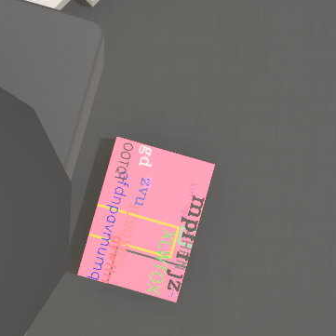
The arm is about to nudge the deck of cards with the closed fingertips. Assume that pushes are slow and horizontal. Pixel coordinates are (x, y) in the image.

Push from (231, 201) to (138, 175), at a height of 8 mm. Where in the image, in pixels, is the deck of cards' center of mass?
(145, 218)

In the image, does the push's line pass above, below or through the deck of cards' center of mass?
Above it

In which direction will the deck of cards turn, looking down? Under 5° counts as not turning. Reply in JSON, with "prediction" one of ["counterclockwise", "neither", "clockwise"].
{"prediction": "counterclockwise"}
